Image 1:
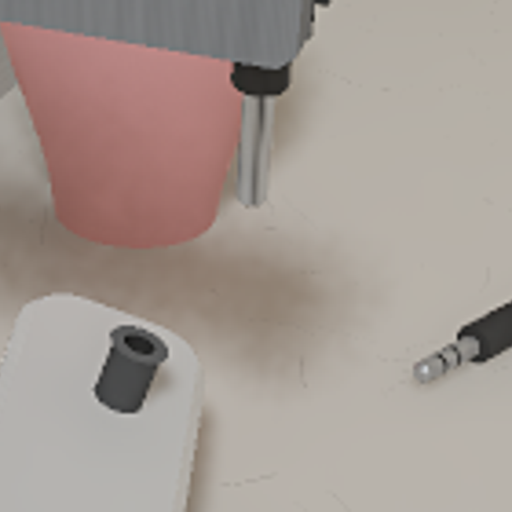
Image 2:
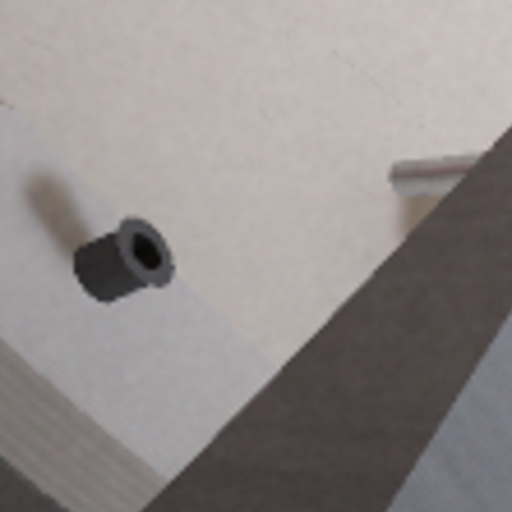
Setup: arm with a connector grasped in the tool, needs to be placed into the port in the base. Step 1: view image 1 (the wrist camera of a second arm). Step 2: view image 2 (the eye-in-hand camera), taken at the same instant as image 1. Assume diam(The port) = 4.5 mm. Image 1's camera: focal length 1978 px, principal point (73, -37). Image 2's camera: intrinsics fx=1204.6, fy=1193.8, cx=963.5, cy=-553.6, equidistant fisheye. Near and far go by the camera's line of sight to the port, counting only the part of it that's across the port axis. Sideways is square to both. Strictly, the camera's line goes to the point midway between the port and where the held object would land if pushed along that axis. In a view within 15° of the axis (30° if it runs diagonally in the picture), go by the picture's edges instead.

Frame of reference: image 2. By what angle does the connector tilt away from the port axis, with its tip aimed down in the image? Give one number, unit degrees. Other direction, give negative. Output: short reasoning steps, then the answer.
Tip at (396, 179)
10 mm back along its center line: (474, 172)
If it were straight, that would be at (468, 143)
The difference has a component of 27.8 px down in the image
At about 9.81 px/mm, that's 27.8 / 9.81 = 2.8 mm
Its back end leans asin(2.8 / 10) = 16° that way, so its tip points up in the image
Answer: -16
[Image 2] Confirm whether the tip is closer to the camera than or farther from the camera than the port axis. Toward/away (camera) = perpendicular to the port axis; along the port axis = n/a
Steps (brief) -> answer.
Image 2: tip at (396, 179), port at (145, 252)
Image 1: tip at (251, 200), port at (139, 344)
Let g be the gap along the axis, d the offset away from image 2's camera, and s the offset downward in image 2
s ≈ 4.4 mm
In image 2 it looks 28.0 mm out along the axis: 0.75 g + 0.66 d - 0.01 s = 28.0
In image 1 it looks 21.8 mm out along the axis: 0.86 g - 0.2 d - 0.48 s = 21.8
Solving: g = 29.8 mm, d = 8.6 mm
Answer: farther
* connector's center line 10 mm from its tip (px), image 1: (256, 135)
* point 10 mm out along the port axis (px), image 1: (163, 283)
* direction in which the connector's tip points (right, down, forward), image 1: [-0.02, 0.86, 0.51]
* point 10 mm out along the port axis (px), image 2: (205, 224)
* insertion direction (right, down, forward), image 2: [-0.83, 0.51, -0.21]
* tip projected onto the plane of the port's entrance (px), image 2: (207, 268)
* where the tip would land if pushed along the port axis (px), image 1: (172, 390)
